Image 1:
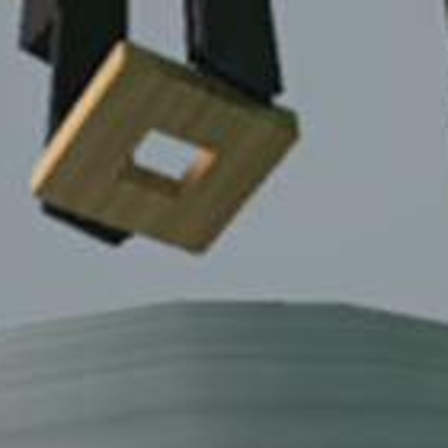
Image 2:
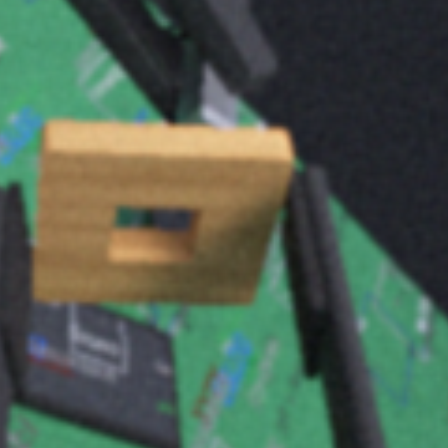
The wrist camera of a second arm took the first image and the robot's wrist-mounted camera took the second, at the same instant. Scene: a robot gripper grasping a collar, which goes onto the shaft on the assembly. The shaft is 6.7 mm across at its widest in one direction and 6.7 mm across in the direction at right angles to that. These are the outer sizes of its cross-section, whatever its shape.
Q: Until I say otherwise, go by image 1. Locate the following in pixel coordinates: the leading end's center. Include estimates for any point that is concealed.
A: [165, 166]

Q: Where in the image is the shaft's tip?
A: [182, 324]

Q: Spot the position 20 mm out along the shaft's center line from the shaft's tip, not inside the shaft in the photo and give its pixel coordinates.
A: [176, 211]

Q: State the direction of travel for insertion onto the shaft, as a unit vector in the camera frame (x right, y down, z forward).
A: [0.10, 0.76, -0.64]

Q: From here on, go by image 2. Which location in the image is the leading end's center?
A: [153, 204]

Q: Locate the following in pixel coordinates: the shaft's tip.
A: [205, 133]

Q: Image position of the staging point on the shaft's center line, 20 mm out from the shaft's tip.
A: [199, 228]

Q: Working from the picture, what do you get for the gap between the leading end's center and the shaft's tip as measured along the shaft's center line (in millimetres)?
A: 22.4 mm

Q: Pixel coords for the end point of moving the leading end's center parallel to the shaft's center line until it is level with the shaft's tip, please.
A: [166, 98]

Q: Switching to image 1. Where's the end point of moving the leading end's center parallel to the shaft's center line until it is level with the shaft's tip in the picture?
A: [171, 294]

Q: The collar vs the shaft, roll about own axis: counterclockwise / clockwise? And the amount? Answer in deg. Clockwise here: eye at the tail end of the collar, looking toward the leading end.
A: counterclockwise, 31.6°

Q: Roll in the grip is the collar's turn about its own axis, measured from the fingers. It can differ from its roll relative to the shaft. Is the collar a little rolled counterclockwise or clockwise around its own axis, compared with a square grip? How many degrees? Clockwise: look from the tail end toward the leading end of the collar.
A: clockwise, 8.3°

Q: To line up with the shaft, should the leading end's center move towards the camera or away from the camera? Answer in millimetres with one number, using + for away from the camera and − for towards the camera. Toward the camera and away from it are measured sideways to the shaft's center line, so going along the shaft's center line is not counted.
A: 8.8

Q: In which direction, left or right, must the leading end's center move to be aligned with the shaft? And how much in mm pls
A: right, 1.3 mm

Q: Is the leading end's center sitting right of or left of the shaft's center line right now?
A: left

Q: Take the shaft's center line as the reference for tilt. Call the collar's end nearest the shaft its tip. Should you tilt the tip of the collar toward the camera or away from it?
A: away

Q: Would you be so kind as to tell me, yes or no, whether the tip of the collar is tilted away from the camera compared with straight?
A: No

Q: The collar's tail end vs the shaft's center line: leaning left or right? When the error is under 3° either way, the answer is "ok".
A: ok
